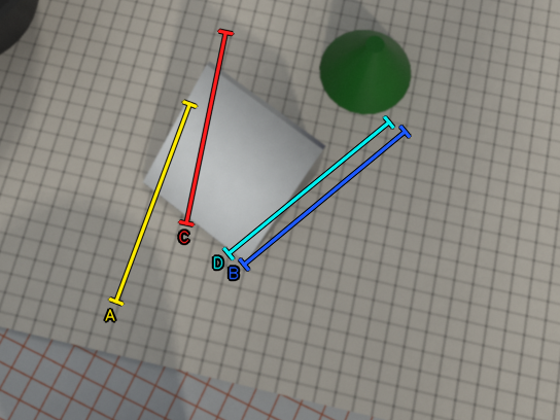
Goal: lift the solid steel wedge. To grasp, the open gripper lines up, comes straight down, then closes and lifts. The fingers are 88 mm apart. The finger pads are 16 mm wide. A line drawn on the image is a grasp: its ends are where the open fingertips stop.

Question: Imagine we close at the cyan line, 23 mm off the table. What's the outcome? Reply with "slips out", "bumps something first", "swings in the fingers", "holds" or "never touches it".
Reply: slips out
